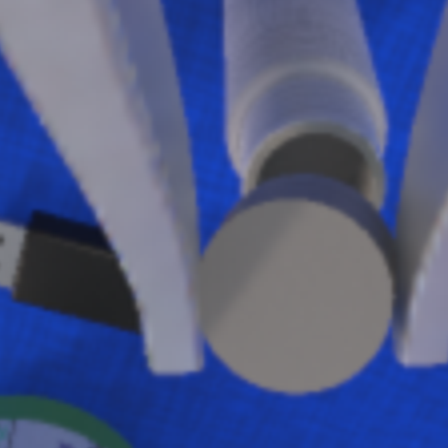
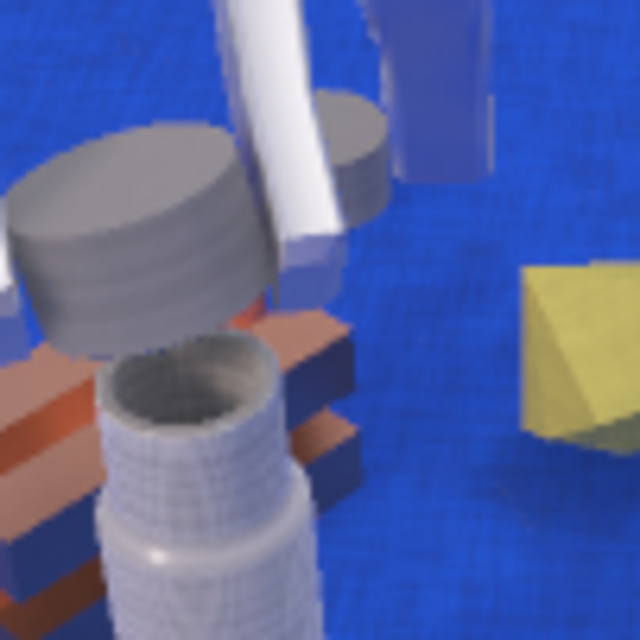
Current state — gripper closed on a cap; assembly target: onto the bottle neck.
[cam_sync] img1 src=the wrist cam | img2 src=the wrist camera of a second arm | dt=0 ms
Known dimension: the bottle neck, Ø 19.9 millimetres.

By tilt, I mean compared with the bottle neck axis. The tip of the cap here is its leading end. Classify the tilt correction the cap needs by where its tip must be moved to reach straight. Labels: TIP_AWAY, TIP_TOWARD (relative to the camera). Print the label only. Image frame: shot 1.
TIP_TOWARD
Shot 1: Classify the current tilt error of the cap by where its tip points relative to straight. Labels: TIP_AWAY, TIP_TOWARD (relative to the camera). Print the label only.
TIP_AWAY
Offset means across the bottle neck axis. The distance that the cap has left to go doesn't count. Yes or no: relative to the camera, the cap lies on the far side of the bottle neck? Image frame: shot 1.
Yes
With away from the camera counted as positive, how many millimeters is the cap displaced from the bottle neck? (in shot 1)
4.0 mm
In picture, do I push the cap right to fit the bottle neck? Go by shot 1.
Yes
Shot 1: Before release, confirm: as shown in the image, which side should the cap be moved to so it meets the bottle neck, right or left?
Right
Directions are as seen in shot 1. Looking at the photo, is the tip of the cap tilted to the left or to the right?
To the right.
